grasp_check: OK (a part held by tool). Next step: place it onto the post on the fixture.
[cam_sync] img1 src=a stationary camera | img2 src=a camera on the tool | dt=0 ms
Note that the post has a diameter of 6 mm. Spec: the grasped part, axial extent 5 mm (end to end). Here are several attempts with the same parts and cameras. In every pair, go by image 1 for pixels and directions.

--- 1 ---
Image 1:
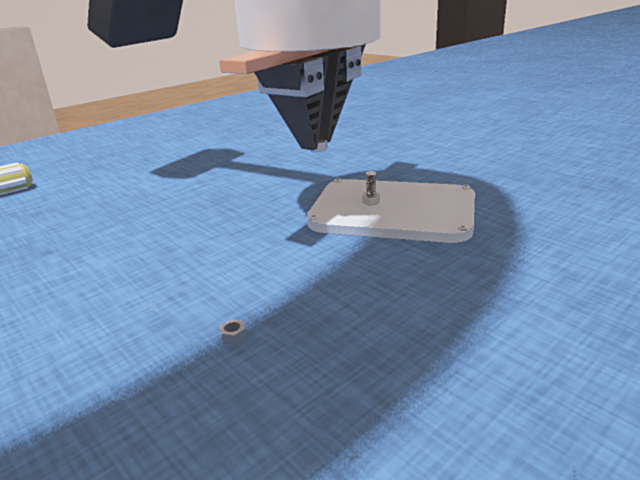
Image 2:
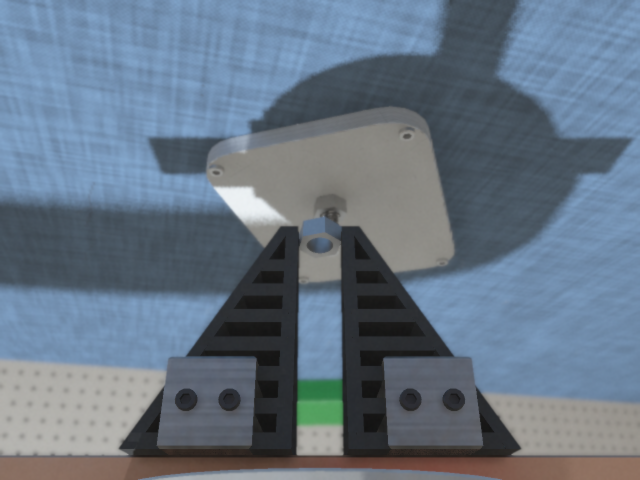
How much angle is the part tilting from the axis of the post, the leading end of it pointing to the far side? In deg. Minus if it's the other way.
-4
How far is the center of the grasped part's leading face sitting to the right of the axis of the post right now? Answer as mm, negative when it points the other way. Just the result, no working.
-30
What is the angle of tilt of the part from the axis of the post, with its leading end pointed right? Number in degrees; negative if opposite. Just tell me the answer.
+7
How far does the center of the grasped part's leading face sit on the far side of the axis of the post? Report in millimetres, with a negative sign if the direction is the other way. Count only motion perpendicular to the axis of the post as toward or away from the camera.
+14
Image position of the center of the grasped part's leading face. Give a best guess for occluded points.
(319, 150)
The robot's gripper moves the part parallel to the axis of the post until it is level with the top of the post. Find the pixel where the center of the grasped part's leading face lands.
(320, 166)
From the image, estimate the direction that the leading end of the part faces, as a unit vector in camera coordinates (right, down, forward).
[0.17, 0.91, 0.39]

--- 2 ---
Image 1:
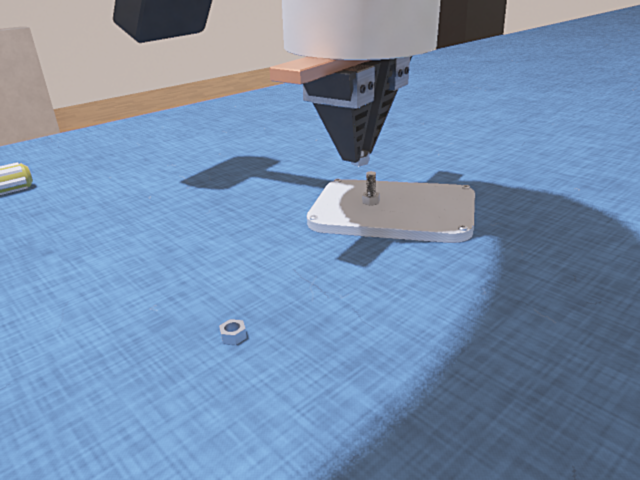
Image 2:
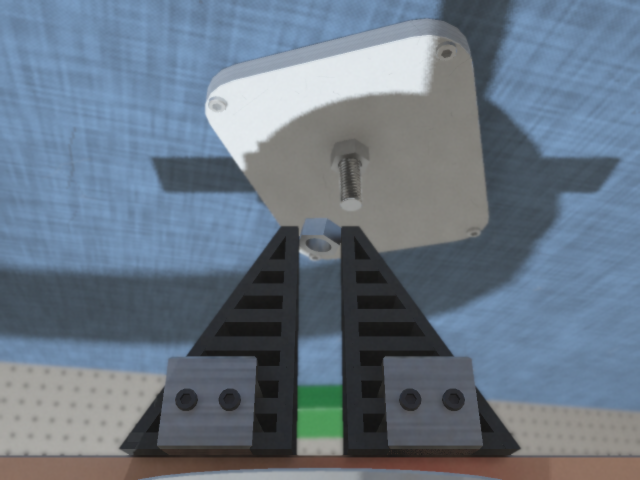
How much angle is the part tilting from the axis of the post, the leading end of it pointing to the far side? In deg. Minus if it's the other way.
+10
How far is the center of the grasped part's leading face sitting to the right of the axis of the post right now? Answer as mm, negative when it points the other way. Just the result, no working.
-6
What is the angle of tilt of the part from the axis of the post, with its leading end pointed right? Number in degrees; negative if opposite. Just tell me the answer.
+5
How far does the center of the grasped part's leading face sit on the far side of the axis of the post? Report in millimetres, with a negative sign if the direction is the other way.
-6
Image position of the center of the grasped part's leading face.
(360, 162)
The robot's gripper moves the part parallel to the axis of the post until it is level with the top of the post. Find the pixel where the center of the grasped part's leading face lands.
(360, 176)
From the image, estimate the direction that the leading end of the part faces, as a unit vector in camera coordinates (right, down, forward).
[0.15, 0.79, 0.59]

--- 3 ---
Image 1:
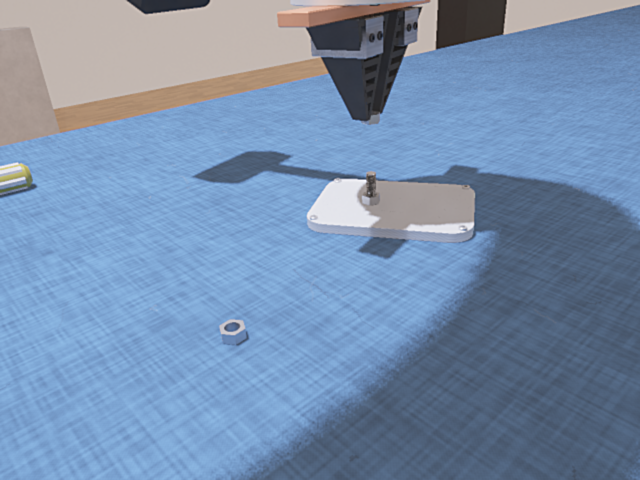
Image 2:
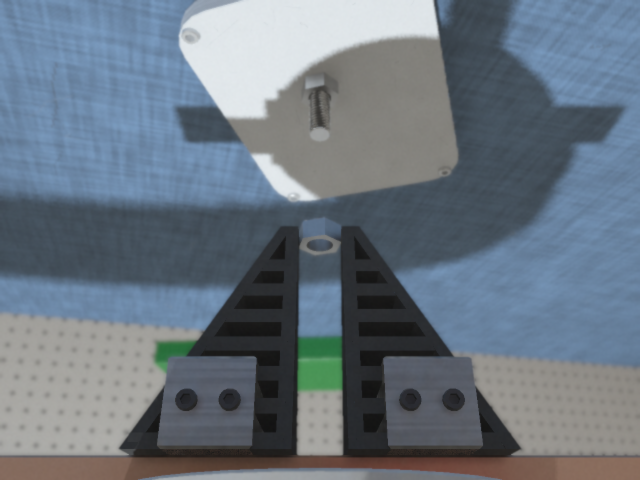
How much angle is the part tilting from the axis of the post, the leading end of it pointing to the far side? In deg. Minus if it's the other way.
0
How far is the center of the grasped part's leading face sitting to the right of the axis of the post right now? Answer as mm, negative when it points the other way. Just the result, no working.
0
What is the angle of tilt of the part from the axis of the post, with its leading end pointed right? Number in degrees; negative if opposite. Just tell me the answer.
0
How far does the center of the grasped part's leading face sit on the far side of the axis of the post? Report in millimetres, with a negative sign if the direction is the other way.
0
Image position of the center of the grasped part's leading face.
(370, 122)
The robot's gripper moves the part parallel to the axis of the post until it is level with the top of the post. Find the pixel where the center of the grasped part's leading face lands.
(371, 172)
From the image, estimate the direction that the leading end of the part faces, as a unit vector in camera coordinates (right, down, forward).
[0.05, 0.89, 0.46]

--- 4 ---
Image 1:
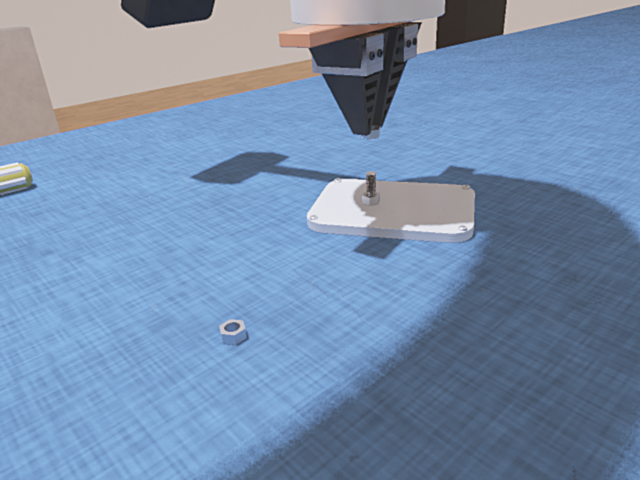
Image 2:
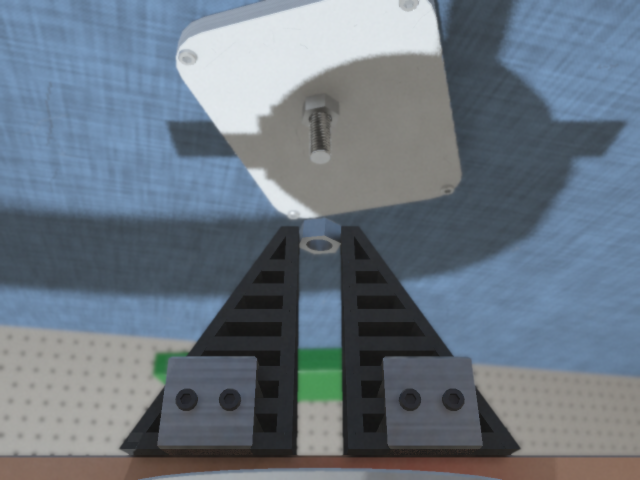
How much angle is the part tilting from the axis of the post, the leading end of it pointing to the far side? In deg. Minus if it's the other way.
+4
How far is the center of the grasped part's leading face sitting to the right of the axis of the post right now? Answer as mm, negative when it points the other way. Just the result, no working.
0
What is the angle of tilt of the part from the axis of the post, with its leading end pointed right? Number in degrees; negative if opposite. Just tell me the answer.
0
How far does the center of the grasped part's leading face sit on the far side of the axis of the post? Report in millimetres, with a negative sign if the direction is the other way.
0
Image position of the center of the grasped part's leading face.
(370, 136)
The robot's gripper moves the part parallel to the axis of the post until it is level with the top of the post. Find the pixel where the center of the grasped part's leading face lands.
(371, 172)
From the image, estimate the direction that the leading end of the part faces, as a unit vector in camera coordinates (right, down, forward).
[0.05, 0.85, 0.52]
